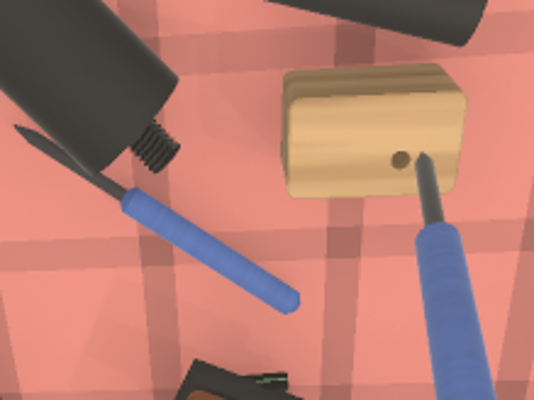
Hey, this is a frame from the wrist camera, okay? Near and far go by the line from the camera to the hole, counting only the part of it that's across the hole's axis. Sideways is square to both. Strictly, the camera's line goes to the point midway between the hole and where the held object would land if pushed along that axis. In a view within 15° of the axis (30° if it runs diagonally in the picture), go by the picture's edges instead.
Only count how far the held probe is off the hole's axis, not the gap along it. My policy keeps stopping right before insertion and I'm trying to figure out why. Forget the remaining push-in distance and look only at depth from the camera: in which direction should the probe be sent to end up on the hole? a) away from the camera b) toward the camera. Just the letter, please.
a
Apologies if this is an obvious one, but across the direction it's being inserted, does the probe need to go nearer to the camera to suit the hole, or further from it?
further
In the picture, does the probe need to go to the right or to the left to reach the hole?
It needs to go to the left.
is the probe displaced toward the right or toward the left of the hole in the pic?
toward the right
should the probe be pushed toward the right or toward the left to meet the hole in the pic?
toward the left
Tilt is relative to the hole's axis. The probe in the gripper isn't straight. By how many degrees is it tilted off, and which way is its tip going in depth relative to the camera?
2°, tip toward the camera
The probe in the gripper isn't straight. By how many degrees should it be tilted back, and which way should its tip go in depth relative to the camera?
2°, tip away from the camera
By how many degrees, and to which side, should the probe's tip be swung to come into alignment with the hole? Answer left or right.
8 degrees, left
